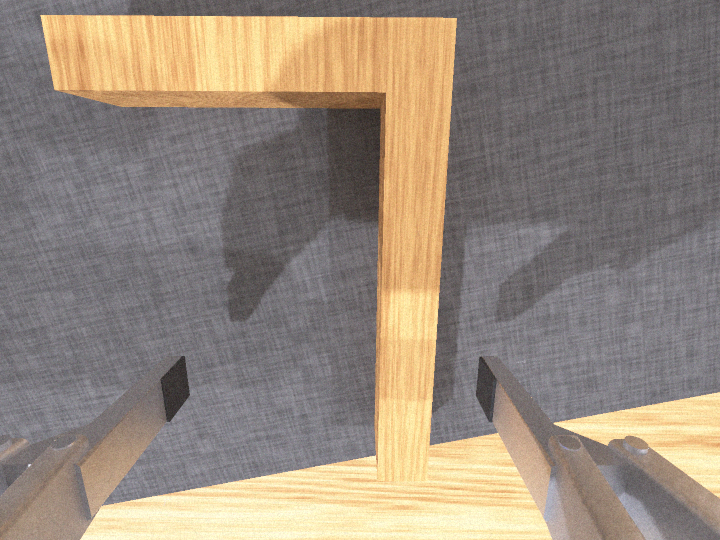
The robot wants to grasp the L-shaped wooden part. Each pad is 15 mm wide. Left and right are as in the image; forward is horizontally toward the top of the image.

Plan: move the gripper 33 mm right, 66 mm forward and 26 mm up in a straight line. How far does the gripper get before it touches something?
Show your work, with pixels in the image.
Path of the gripper's tip: [332, 376] to [456, 186]
Height above the table: 30 mm to 56 mm
Nothing is in the way.
Answer: All the way
